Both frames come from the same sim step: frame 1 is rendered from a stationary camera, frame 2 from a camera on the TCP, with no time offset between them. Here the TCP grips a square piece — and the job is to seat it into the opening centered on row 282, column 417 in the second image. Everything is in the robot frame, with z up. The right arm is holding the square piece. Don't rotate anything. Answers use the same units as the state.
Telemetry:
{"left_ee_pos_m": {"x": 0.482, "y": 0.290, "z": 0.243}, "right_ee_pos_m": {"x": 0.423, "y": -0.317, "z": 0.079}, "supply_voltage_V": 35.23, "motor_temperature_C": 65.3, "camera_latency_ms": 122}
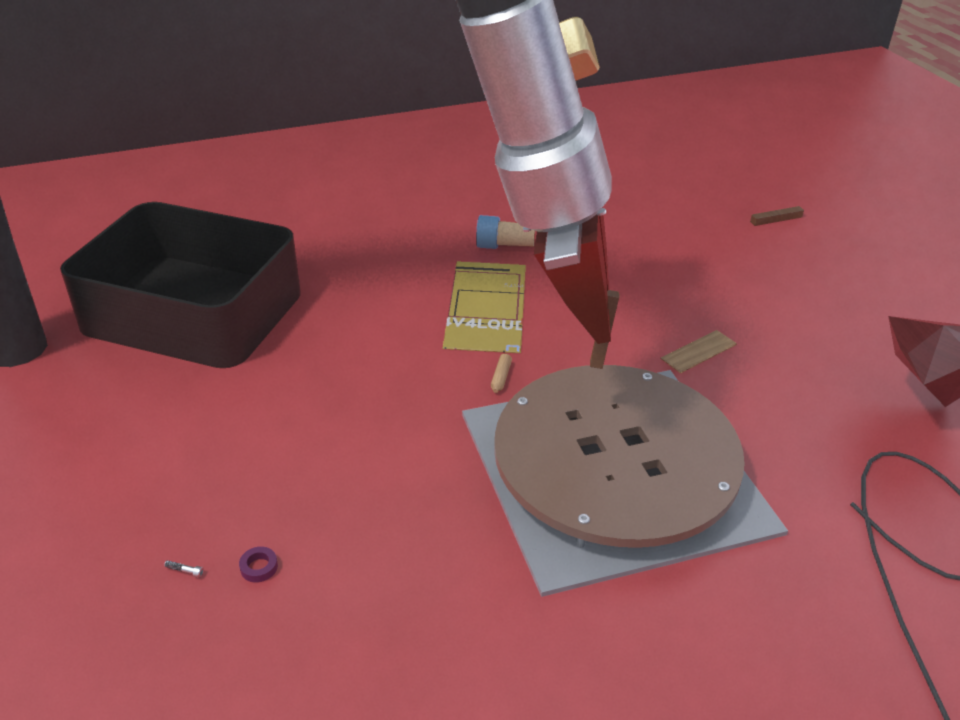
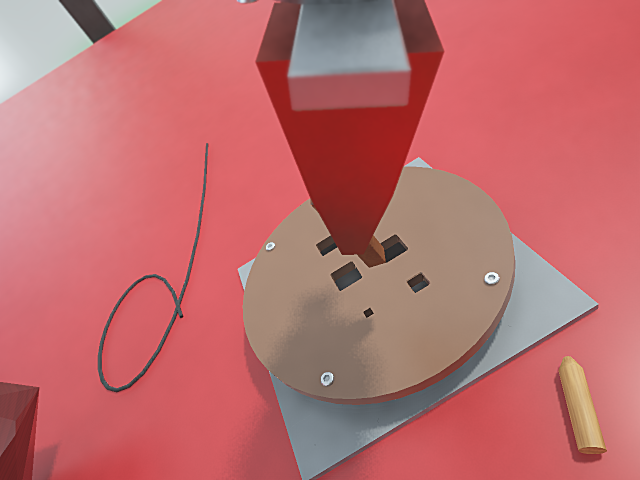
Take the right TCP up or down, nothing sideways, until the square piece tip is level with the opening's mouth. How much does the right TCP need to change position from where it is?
{"x": 0.000, "y": 0.000, "z": -0.034}
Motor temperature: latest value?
65.3 C
